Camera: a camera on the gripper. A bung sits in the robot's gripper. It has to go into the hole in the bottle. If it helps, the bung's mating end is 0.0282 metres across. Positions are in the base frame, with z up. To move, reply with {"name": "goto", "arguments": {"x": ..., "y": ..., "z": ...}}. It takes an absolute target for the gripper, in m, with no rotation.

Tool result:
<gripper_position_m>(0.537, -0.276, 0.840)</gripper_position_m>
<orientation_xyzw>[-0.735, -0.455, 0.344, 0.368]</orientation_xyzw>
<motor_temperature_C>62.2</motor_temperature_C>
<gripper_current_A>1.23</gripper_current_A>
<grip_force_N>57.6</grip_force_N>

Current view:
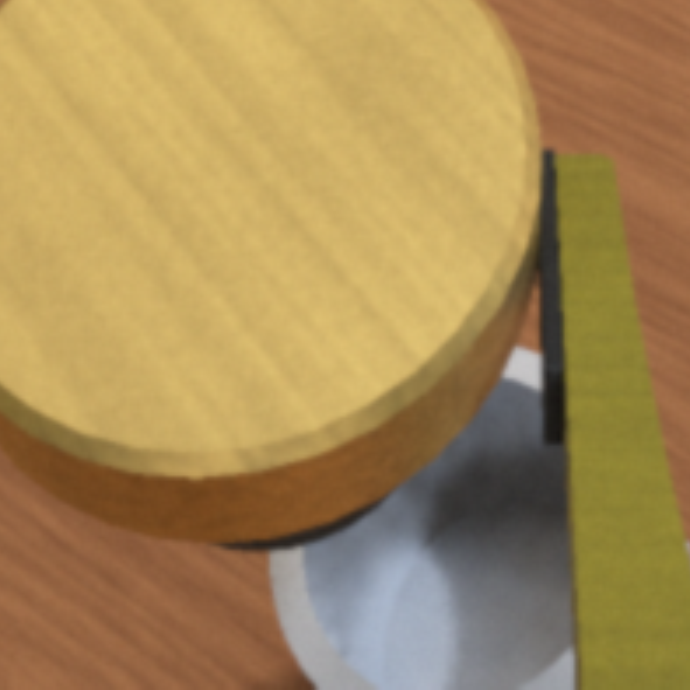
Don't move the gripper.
{"name": "goto", "arguments": {"x": 0.537, "y": -0.276, "z": 0.840}}
